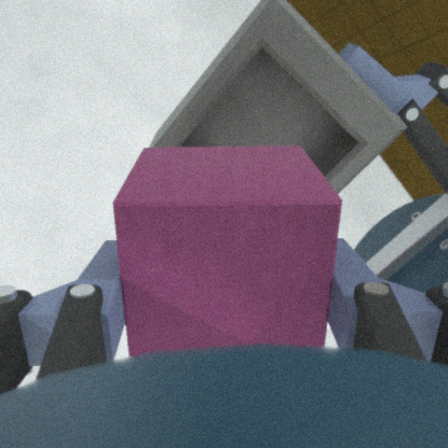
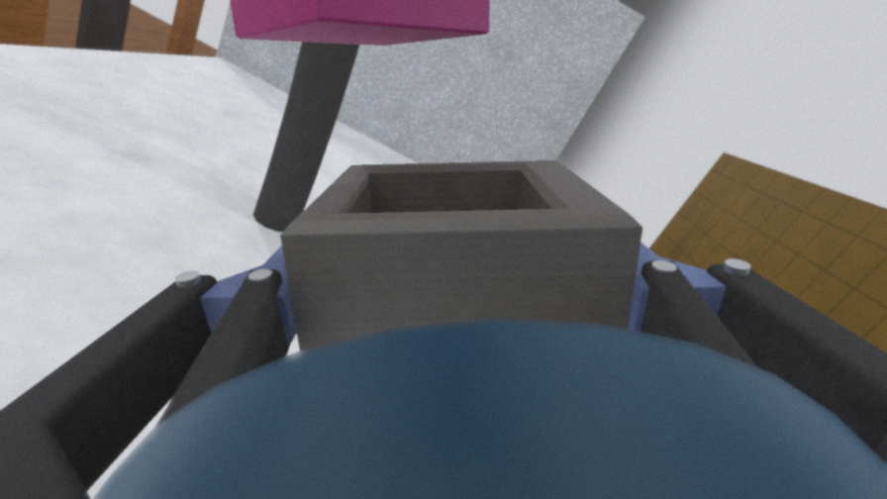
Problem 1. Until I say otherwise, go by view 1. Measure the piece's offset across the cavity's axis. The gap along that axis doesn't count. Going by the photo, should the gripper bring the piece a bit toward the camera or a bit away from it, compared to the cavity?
A bit toward the camera, 8.4 mm.

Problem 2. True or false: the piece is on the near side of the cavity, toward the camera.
False

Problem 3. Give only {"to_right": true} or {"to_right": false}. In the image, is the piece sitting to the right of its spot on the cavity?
{"to_right": false}

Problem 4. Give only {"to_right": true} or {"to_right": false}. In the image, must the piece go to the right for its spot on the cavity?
{"to_right": true}

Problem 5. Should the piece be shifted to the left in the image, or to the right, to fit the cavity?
It should be shifted to the right.
